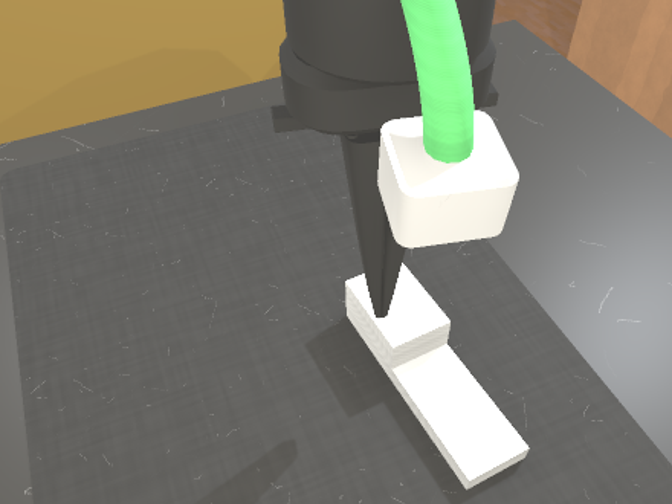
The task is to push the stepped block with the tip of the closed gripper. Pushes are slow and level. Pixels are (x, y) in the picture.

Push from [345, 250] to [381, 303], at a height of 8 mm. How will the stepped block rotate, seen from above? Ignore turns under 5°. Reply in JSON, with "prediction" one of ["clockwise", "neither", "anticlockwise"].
{"prediction": "neither"}
